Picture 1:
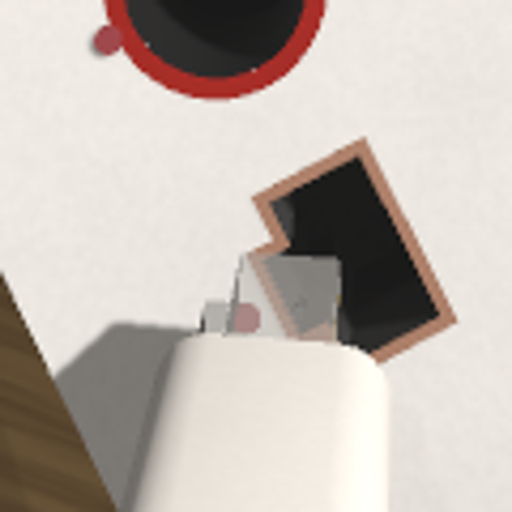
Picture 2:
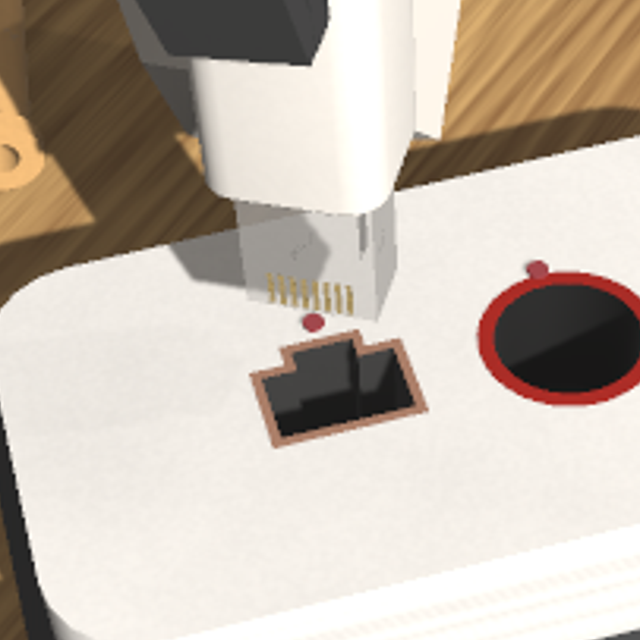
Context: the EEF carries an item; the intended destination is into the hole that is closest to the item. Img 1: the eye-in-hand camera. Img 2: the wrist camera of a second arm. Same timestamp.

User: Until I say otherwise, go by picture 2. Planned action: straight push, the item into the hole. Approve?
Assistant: No. Twist the item 30.9 deg counterclockwise, as seen from its back end. Shift the item 0.6 mm right and 4.8 mm closer to the camera. Then push it straight in.
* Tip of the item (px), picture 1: (286, 344)
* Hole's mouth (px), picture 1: (354, 258)
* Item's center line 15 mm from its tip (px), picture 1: (269, 468)
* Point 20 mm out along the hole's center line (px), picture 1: (349, 401)
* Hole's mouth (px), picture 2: (338, 392)
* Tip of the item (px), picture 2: (322, 286)
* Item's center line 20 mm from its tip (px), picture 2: (306, 104)
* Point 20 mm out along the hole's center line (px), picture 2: (325, 229)
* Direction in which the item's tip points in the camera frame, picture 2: [0.08, 0.59, 0.80]
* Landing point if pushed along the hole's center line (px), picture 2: (328, 353)
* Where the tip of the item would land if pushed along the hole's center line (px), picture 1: (292, 285)
